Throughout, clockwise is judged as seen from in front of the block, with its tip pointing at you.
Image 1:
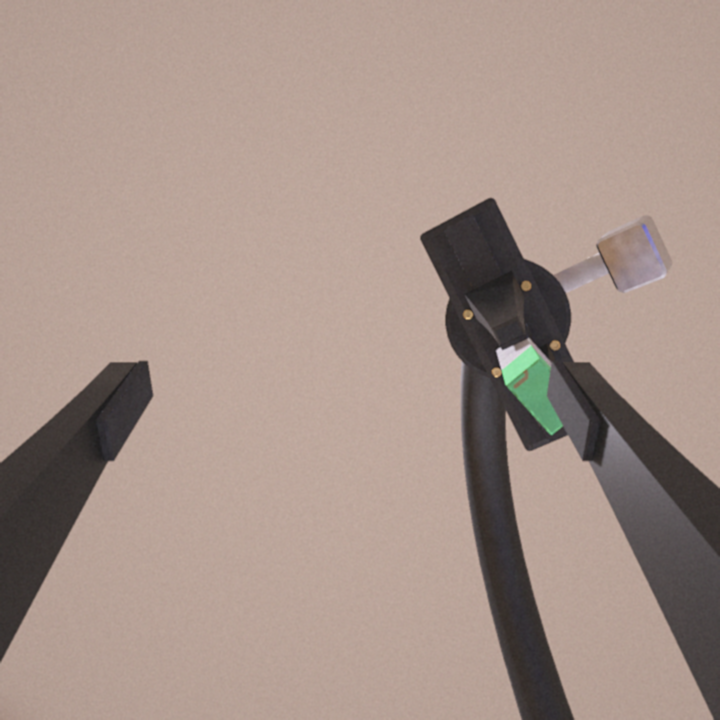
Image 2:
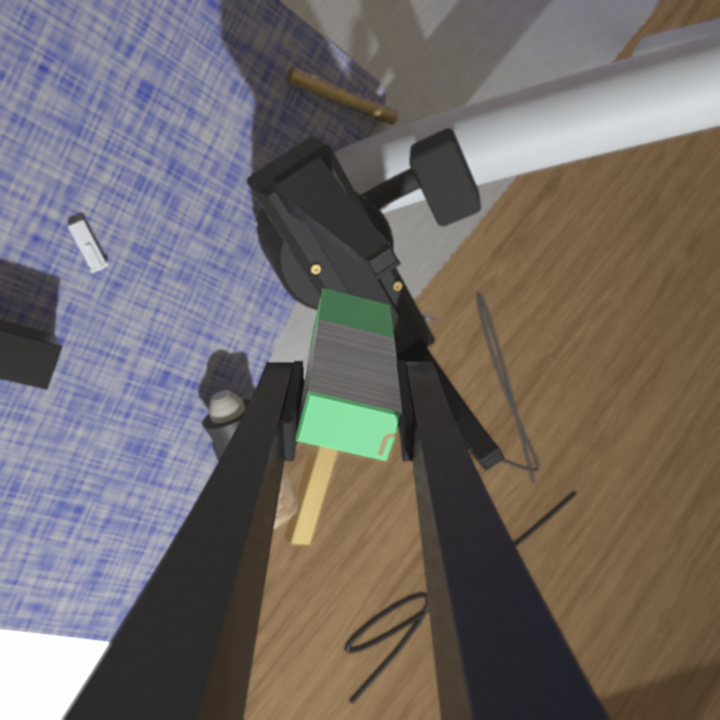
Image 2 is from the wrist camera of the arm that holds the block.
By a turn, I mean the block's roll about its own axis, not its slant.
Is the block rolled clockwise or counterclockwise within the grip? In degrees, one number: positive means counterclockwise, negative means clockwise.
15
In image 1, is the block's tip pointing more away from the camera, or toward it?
Toward
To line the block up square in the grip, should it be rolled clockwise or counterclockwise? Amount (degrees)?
Clockwise, 15°
